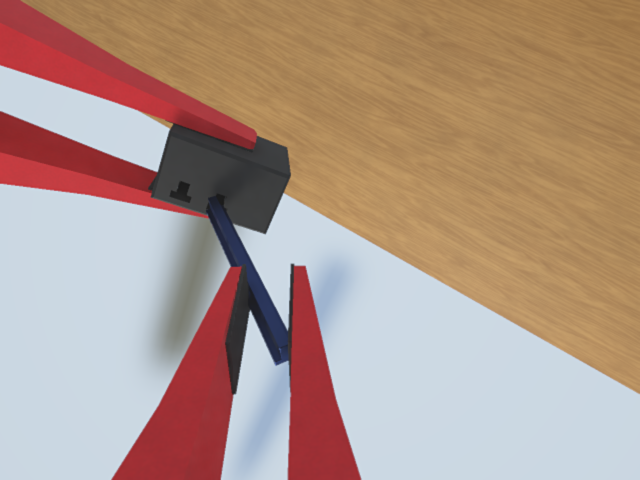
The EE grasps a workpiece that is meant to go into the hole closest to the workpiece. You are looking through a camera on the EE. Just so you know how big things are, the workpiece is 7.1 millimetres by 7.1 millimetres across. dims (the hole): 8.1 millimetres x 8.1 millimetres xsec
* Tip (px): (213, 203)
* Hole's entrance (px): (218, 203)
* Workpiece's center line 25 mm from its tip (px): (231, 240)
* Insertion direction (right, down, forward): [-0.11, -0.50, 0.86]
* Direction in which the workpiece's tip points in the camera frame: [-0.42, -0.58, 0.70]
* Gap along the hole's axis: 0.29 cm
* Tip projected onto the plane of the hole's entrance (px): (214, 200)
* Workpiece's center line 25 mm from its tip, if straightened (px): (206, 235)
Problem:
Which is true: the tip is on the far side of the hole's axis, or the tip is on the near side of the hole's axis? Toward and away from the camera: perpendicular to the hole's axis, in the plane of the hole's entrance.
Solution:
Near side
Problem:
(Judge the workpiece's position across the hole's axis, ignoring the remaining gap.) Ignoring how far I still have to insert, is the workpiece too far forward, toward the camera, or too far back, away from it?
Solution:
It's too far forward.
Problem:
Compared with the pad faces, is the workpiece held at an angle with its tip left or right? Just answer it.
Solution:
Left
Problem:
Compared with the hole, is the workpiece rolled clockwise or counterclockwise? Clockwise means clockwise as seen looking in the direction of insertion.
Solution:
Counterclockwise
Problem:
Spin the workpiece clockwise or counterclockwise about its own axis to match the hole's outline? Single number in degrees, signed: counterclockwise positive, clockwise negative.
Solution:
-29
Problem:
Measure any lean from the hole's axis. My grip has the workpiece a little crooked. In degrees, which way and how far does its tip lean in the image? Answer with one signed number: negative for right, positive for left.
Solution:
21°
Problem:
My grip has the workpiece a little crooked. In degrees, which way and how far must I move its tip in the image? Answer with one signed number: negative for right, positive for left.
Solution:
-21°
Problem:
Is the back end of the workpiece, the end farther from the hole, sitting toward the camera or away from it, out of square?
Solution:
Away from it
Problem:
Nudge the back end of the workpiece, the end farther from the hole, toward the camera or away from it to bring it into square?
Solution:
Toward the camera
